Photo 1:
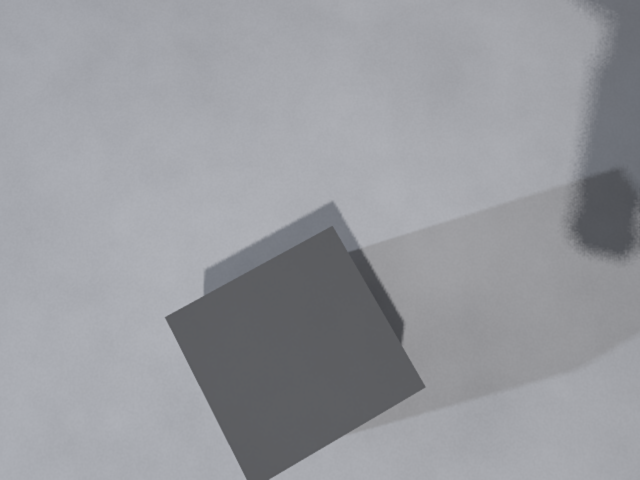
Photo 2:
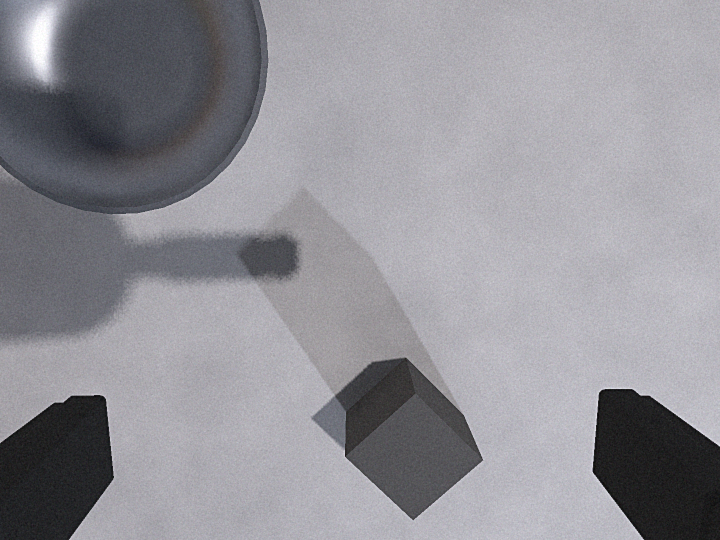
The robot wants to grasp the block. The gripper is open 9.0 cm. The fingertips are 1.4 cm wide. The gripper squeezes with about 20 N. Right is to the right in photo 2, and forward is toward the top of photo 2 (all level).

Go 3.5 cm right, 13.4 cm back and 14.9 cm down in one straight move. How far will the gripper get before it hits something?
All the way
